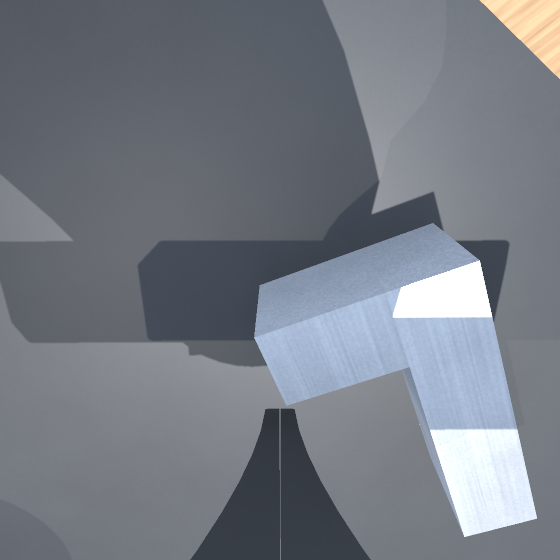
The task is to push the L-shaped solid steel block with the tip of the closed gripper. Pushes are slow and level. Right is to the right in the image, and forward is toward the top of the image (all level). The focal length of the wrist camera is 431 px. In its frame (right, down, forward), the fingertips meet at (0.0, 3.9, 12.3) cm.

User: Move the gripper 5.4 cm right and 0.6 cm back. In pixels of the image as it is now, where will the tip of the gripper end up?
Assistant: (464, 433)

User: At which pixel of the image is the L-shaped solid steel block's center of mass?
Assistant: (417, 367)

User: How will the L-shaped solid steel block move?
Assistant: It slides, and turns counterclockwise by about 20° (seen from above).

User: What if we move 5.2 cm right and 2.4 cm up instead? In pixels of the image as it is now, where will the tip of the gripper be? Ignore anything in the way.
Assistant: (504, 486)

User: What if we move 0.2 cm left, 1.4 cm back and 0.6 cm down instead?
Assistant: (275, 440)
